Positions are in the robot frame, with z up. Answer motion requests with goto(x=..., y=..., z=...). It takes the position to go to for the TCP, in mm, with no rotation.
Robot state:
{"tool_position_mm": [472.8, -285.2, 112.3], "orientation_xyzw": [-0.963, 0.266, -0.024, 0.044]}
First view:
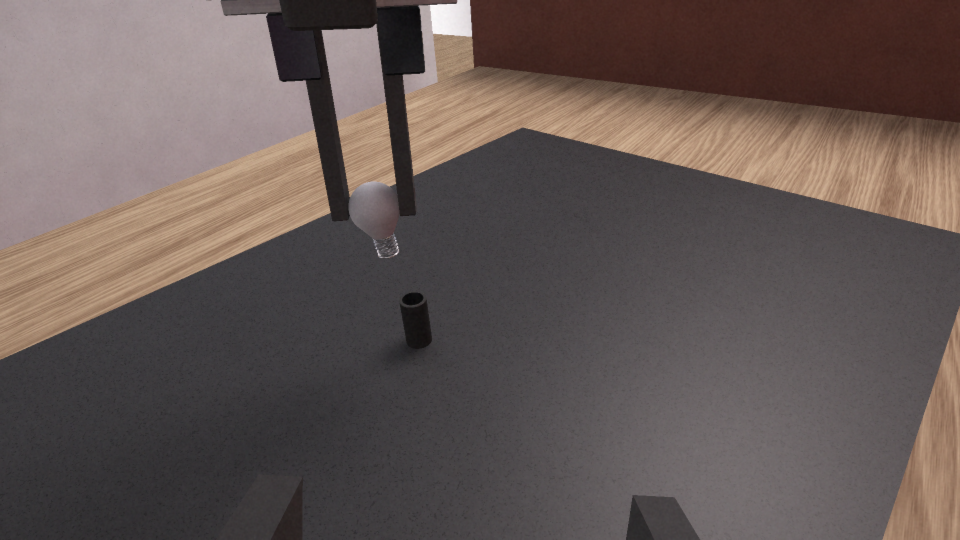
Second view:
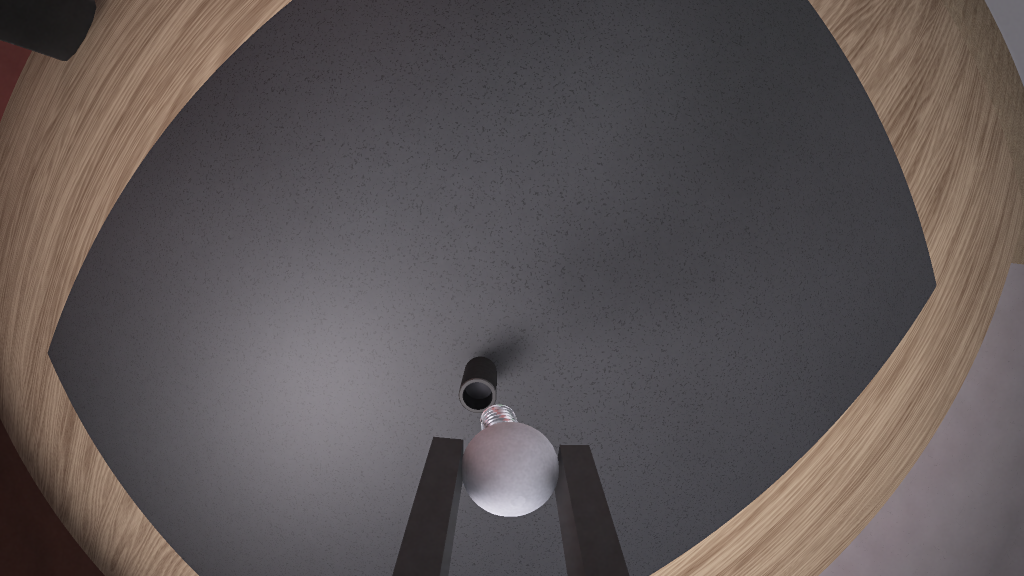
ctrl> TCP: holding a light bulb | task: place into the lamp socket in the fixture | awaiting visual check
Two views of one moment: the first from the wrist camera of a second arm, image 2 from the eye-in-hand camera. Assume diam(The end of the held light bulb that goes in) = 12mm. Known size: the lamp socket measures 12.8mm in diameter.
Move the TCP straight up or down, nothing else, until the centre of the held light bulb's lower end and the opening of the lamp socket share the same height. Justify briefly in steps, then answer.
Now at [472.8, -285.2, 112.3]
Move by [0.0, 0.0, -37.0]
x: 472.8 + 0.0 = 472.8
y: -285.2 + 0.0 = -285.2
z: 112.3 - 37.0 = 75.3
Answer: goto(x=472.8, y=-285.2, z=75.3)
